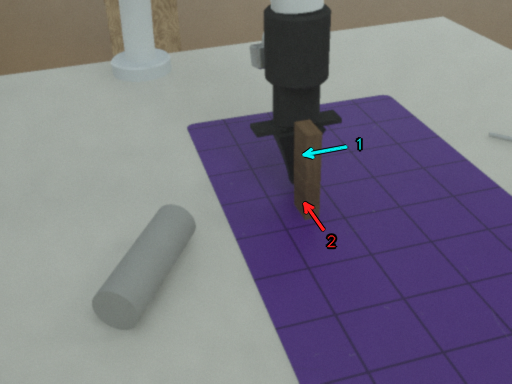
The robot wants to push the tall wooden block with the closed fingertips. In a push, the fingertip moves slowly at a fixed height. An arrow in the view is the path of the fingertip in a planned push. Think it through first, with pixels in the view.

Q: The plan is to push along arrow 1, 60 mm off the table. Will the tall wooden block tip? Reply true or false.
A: Center of mass: (307, 170)
Path: (345, 147) to (304, 154)
The push is 60 mm up, and the edge of the base is 9 mm past the center of mass.
Tipping takes table friction over about 0.1, and most tables have more.
Answer: true
